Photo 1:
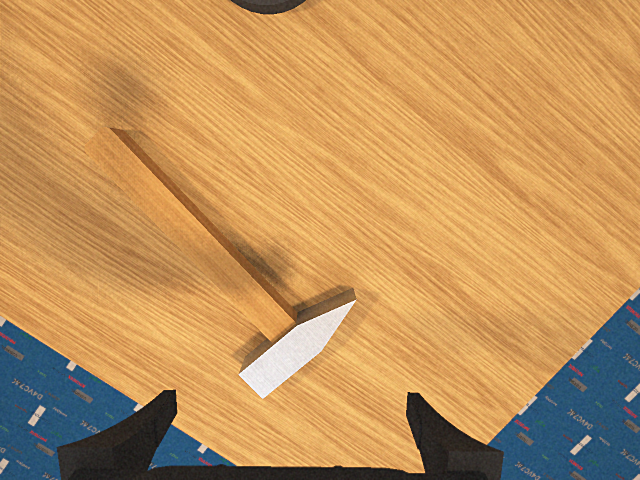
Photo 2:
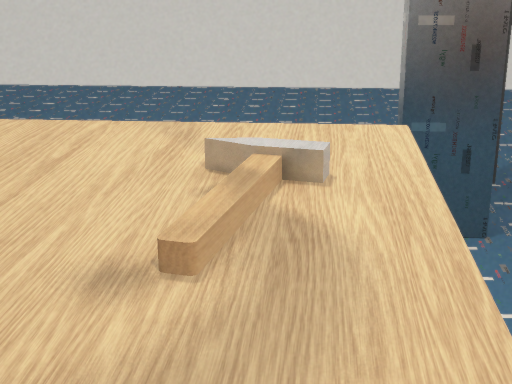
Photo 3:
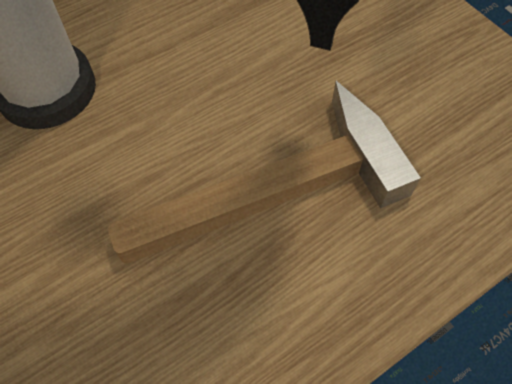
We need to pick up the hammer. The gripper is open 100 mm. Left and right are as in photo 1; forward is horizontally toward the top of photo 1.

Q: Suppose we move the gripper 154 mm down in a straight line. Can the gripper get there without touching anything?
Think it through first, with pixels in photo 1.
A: Path of the gripper's tip: (291, 402) to (304, 288)
Height above the table: 158 mm to 4 mm
After 138 mm, a finger hits the hammer at (238, 287).
Answer: No
